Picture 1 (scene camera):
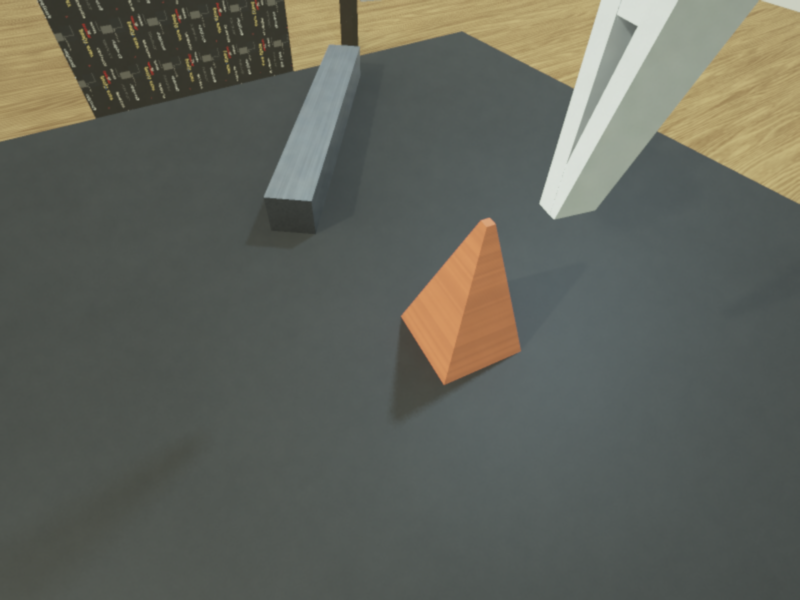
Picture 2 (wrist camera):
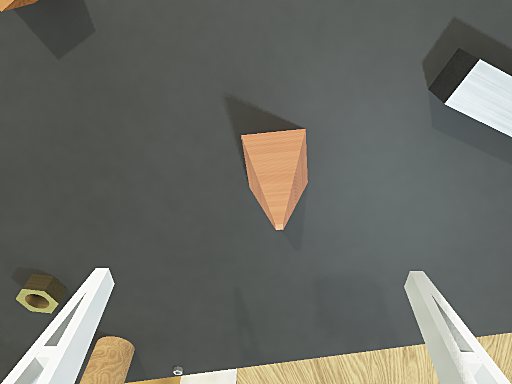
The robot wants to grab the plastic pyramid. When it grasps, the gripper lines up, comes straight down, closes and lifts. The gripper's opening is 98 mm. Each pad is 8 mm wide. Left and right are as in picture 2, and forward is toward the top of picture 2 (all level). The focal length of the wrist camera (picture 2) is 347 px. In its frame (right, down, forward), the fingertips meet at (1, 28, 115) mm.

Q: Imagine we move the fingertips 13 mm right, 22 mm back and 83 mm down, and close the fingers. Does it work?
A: Yes.

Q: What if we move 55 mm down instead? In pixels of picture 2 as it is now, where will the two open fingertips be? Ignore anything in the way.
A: (154, 183) and (367, 183)
